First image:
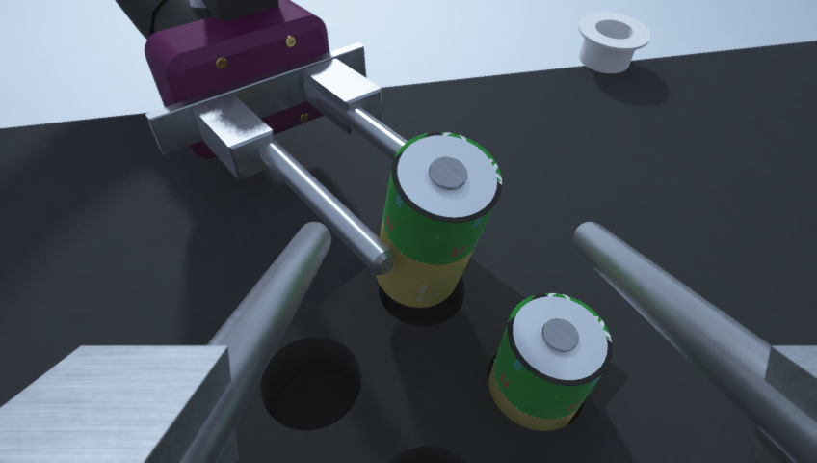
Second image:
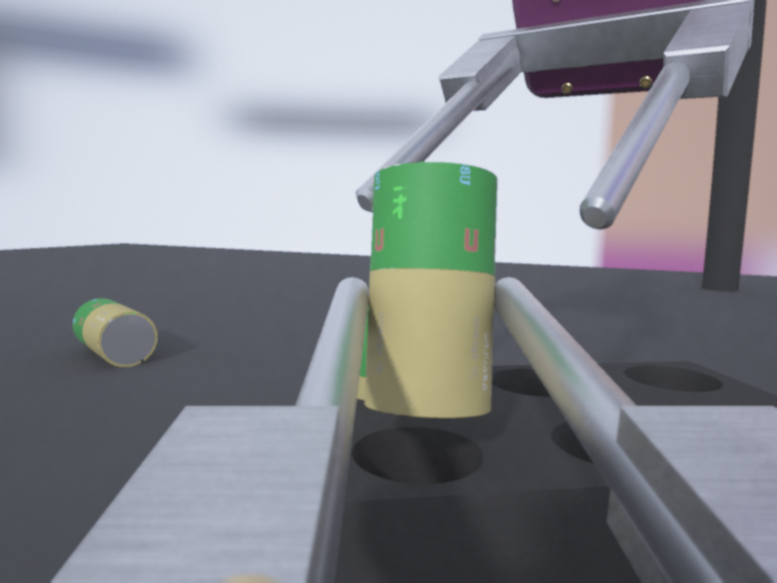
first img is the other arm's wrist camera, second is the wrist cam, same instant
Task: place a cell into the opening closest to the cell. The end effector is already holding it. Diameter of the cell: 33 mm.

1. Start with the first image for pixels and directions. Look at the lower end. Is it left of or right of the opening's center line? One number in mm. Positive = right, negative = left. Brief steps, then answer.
Lower end at (417, 268), opening at (421, 288)
Gap along the axis ≈ 13.2 mm
Pushed straight in, it lands at (415, 288)
Its miss has a component of 6.6 px left
Scale that way ≈ 2.45 px/mm
Offset = 6.6 / 2.45 = 2.7 mm
So: -2.7

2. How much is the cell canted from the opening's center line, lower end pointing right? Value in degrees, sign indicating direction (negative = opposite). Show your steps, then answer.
Lower end at (417, 268)
50 mm back along its center line: (440, 195)
If it were straight, that would be at (425, 174)
The difference has a component of 17.6 px right
At about 3.18 px/mm, that's 17.6 / 3.18 = 5.5 mm
Its back end leans asin(5.5 / 50) = 6° that way, so its lower end points left
So: -6

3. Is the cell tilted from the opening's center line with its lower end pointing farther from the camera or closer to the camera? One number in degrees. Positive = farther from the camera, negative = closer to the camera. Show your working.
Lower end at (417, 268)
50 mm back along its center line: (440, 195)
If it were straight, that would be at (425, 174)
The difference has a component of 17.4 px closer to the camera
At about 2.23 px/mm, that's 17.4 / 2.23 = 7.8 mm
Its back end leans asin(7.8 / 50) = 9° that way, so its lower end points farther from the camera
So: 9
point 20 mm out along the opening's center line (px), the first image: (425, 258)
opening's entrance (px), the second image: (417, 452)
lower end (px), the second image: (427, 407)
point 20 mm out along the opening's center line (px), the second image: (419, 380)
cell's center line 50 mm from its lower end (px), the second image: (433, 218)
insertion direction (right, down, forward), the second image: [-0.02, 0.99, 0.14]
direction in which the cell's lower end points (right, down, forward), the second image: [-0.04, 1.00, -0.05]
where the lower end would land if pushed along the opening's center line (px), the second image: (425, 454)

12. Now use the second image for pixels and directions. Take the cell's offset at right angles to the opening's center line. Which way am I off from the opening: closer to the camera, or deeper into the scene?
Closer to the camera.

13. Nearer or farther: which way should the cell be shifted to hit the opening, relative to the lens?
Farther
